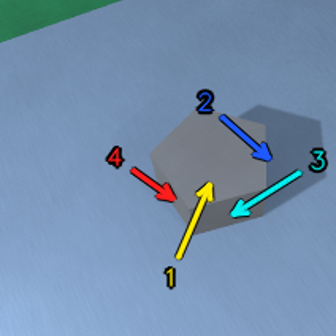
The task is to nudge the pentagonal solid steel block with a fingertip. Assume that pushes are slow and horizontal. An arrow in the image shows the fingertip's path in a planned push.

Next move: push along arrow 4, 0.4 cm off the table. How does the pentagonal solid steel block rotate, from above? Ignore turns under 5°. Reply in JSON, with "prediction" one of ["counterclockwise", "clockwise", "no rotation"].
{"prediction": "counterclockwise"}

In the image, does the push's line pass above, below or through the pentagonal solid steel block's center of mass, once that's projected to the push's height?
Below it

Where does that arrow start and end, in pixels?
From (133, 170) to (172, 198)
